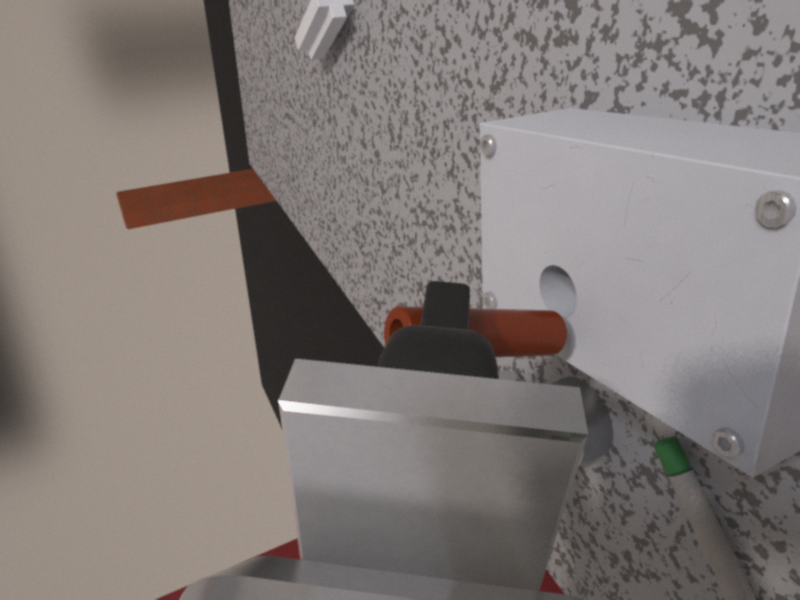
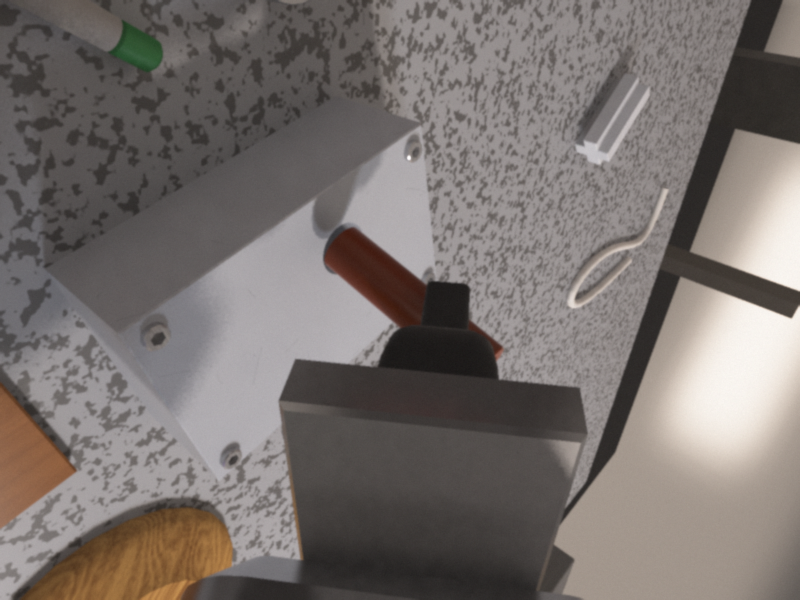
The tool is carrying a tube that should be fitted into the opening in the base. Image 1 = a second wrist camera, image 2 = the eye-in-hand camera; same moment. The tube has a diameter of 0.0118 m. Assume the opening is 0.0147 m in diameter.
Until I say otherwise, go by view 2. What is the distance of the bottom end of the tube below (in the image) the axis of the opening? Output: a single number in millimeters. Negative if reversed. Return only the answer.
-0.2
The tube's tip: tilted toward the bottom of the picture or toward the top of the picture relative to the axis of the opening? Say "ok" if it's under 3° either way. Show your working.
Tip at (341, 246)
20 mm back along its center line: (401, 296)
If it were straight, that would be at (403, 278)
The difference has a component of 17.3 px toward the bottom of the picture
At about 4.32 px/mm, that's 17.3 / 4.32 = 4.0 mm
Its tail end leans asin(4.0 / 20) = 12° that way, so its tip points toward the top of the picture
Final answer: Up
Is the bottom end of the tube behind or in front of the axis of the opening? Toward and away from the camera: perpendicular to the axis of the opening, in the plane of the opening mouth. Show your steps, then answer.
View 2: tip at (341, 246), opening at (343, 248)
View 1: tip at (549, 332), opening at (557, 292)
Let g be the gap along the axis, d the offset away from view 2's camera, and s the offset downward in view 2
s ≈ -0.2 mm
In view 2 it looks -0.6 mm out along the axis: 0.78 g + 0.63 d = -0.6
In view 1 it looks 9.4 mm across the axis (down is positive): -1.0 d - 0.09 s = 9.4
Solving: g = 6.8 mm, d = -9.4 mm
Final answer: In front
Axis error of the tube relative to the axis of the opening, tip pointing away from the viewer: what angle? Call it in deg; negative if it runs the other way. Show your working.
If it were straight, the tube would be seen about 51° from end-on
It's seen about 65° from end-on
Its tail end leans 65 - 51 = 14° away from the viewer, so its tip points toward the viewer
Final answer: -14
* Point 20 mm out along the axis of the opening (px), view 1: (495, 311)
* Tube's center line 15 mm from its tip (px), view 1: (505, 333)
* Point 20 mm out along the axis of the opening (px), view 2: (399, 277)
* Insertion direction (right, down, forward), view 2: [-0.75, -0.40, 0.53]
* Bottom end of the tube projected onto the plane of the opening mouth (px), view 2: (322, 237)
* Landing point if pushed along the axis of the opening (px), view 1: (570, 325)
